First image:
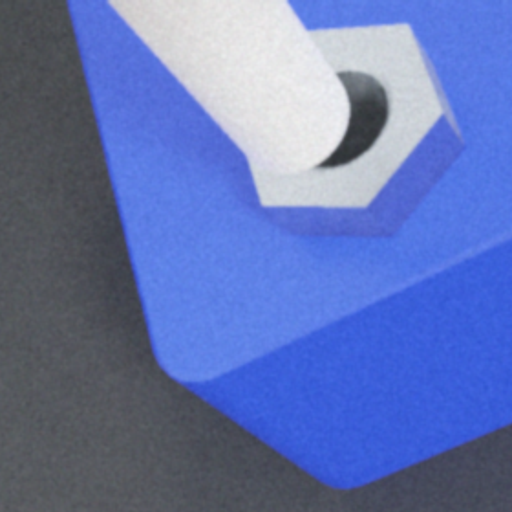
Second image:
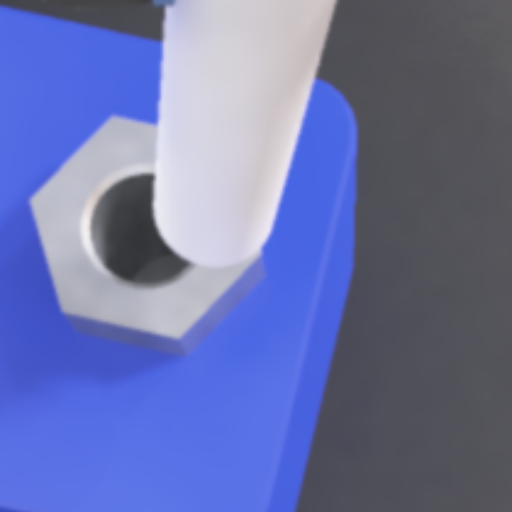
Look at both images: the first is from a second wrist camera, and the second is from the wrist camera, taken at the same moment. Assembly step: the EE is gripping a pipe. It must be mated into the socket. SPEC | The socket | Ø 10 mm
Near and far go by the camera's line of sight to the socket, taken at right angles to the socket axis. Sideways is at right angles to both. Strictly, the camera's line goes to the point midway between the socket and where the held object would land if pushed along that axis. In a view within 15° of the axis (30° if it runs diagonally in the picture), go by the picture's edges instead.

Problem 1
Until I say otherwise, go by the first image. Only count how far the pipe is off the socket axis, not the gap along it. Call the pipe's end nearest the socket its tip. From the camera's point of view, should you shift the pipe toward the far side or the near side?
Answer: The far side
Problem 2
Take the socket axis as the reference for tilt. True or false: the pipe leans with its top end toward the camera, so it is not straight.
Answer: True
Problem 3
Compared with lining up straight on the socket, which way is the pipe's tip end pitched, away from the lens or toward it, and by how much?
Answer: Away from the lens, 8°
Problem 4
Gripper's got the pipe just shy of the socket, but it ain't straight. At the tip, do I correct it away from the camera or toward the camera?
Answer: Toward
